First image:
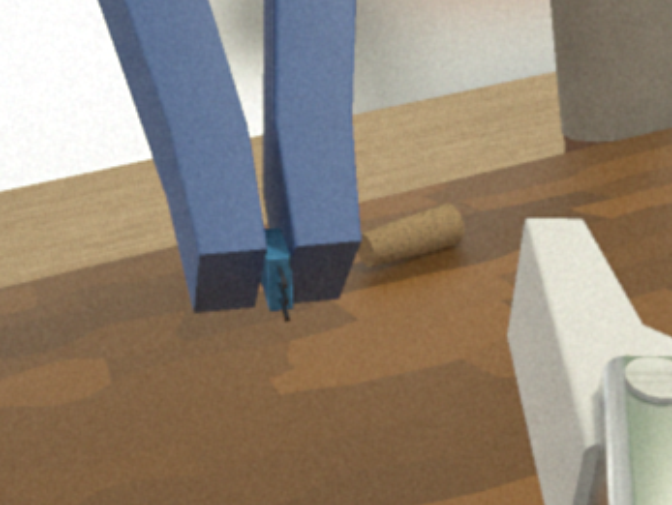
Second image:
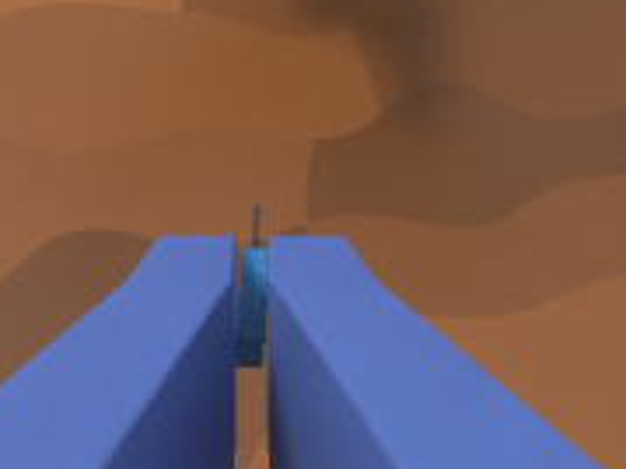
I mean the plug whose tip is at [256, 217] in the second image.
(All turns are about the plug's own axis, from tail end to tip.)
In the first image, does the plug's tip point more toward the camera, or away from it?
toward

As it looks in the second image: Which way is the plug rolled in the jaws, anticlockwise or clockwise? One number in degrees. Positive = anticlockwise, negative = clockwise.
-2
